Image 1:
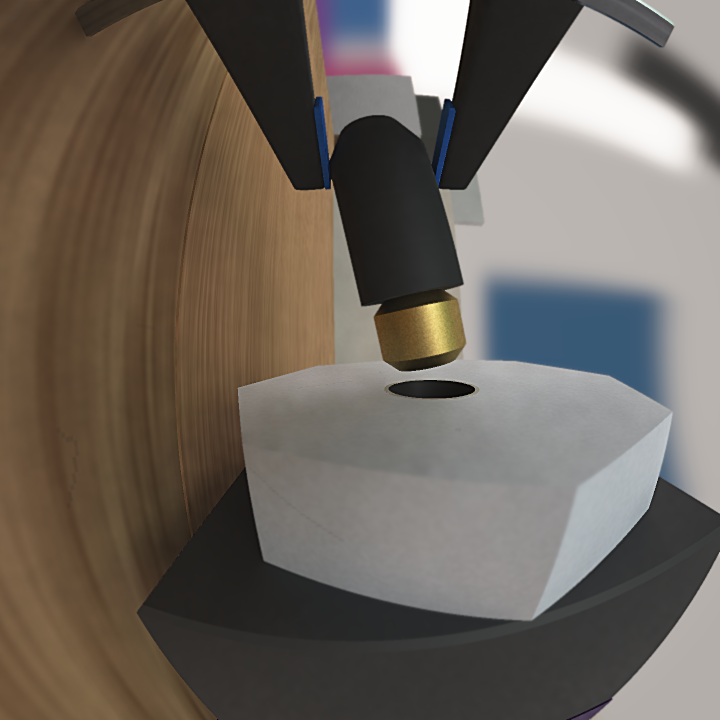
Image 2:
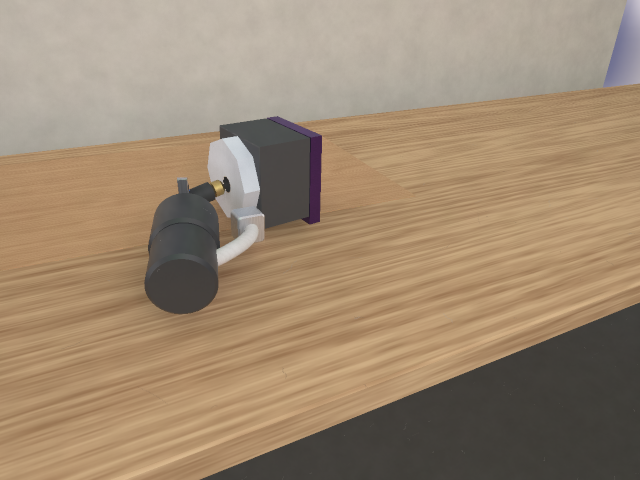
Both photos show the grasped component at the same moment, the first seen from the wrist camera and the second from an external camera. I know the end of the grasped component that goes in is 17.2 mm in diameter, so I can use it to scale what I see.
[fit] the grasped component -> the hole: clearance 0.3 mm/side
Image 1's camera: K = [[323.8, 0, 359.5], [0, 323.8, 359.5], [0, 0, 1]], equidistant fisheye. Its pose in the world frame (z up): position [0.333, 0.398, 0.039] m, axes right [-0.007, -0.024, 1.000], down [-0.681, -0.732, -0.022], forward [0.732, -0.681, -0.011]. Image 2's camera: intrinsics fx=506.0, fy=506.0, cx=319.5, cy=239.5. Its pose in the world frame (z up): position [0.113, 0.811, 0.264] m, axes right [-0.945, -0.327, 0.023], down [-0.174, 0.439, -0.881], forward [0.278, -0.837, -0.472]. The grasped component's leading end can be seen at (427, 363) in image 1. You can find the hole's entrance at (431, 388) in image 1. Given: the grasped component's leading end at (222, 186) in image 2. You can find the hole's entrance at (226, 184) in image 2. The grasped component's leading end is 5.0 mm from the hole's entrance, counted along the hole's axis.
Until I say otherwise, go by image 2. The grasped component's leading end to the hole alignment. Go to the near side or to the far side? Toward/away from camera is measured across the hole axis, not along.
near side

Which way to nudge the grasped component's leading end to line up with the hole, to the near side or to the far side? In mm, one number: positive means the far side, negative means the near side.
-0.9

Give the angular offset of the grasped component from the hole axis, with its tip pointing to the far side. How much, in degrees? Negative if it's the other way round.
-5
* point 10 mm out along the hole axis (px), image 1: (432, 338)
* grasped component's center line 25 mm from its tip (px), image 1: (400, 242)
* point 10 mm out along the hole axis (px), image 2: (218, 186)
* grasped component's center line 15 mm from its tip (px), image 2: (210, 191)
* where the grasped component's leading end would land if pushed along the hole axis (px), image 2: (226, 185)
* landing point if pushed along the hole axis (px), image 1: (426, 387)

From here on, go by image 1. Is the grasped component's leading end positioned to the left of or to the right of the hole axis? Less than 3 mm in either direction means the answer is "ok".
ok

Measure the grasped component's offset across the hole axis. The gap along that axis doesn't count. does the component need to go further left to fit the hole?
no

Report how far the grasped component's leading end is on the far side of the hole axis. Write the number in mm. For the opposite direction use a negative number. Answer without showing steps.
0.4
